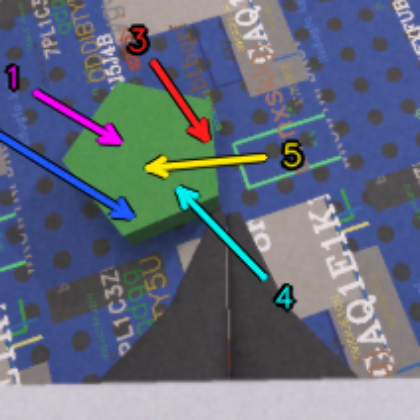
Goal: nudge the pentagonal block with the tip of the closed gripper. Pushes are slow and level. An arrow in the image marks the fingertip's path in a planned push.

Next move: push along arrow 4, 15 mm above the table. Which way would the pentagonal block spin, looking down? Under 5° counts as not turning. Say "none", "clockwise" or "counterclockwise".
none
